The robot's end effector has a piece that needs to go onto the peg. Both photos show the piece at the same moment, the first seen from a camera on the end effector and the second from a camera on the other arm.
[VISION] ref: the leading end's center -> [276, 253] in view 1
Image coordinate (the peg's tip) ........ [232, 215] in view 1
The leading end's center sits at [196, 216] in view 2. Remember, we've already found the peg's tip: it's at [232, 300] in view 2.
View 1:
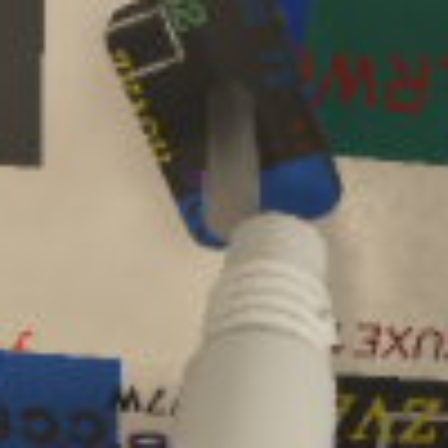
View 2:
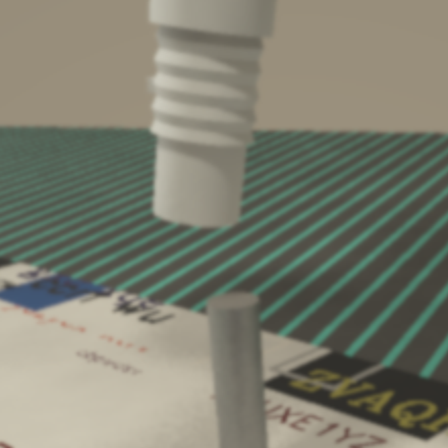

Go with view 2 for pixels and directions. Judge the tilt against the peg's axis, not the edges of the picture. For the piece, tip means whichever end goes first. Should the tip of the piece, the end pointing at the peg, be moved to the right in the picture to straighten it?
Yes
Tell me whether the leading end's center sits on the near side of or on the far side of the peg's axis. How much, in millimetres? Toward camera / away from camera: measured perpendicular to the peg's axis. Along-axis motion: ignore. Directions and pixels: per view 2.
far side, 5.1 mm
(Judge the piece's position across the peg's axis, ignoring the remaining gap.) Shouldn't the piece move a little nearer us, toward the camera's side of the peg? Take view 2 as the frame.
Yes
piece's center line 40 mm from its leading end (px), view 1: [257, 404]
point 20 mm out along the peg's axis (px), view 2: [225, 207]
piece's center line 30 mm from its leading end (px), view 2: [208, 65]
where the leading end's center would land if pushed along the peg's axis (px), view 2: [203, 295]
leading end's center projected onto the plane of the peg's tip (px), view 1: [272, 212]
